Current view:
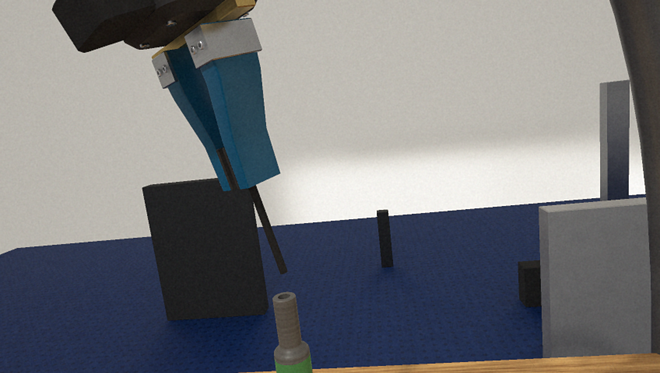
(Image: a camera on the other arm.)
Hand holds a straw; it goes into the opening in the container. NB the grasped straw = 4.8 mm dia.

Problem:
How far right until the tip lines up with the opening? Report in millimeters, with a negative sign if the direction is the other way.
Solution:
-2.0

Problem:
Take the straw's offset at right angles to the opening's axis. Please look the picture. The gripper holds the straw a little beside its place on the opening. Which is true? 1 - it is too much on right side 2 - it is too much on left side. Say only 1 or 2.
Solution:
1

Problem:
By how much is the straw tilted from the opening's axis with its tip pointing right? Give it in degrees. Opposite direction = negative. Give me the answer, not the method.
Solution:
12

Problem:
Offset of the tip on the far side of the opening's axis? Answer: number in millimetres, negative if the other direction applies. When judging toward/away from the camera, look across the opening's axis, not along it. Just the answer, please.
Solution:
1.6

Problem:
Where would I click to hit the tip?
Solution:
(284, 272)

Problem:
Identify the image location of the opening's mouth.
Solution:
(284, 296)

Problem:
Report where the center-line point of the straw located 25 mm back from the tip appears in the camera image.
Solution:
(270, 235)

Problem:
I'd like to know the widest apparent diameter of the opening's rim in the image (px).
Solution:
13

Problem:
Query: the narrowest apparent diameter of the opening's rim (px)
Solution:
5

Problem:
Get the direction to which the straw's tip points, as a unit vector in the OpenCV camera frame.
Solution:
[0.31, 0.93, 0.21]

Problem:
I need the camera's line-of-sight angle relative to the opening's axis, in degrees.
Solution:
67

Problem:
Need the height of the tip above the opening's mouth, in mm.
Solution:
14.7

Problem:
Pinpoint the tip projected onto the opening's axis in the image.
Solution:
(280, 273)

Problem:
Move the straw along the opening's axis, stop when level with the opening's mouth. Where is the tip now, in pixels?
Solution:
(287, 294)

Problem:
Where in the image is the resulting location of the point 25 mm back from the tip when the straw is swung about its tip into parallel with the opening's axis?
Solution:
(278, 233)
